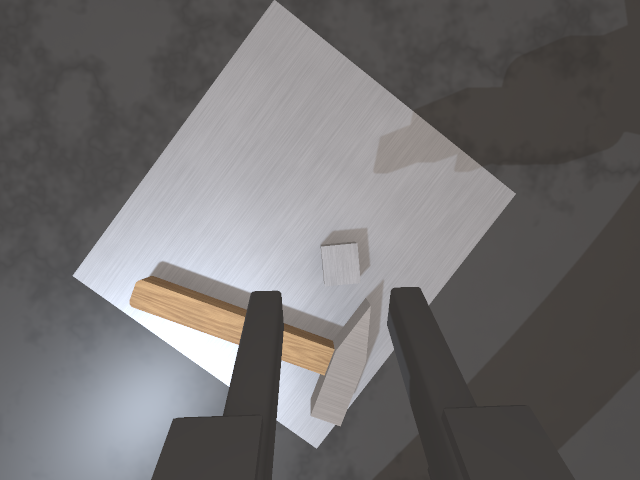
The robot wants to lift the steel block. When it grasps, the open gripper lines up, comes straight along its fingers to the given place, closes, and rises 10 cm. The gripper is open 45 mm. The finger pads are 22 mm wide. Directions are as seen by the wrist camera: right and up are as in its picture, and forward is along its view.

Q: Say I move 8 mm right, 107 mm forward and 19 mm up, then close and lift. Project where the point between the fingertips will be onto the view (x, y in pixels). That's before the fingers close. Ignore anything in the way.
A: (339, 253)

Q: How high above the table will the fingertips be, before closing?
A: 17 mm

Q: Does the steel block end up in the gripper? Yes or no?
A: Yes
